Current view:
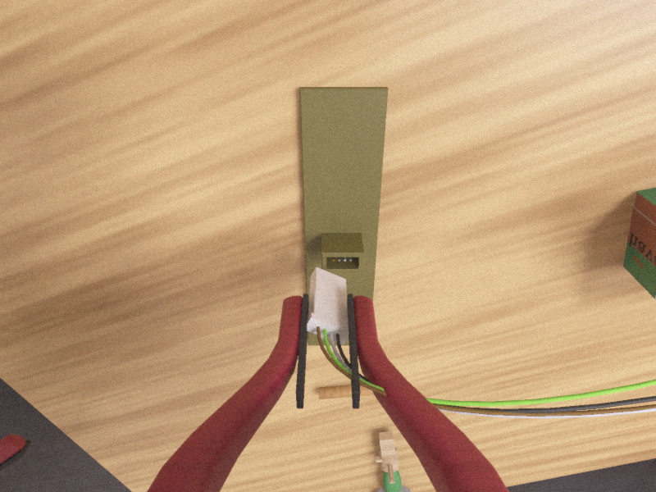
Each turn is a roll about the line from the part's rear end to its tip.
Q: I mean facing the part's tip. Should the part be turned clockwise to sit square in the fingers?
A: Yes

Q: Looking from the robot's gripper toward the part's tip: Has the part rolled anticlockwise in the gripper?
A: No

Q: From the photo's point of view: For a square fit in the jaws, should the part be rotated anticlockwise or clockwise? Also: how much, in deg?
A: Anticlockwise, 26°

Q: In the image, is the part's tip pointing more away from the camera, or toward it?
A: Away

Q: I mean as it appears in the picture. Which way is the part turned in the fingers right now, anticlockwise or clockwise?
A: Clockwise
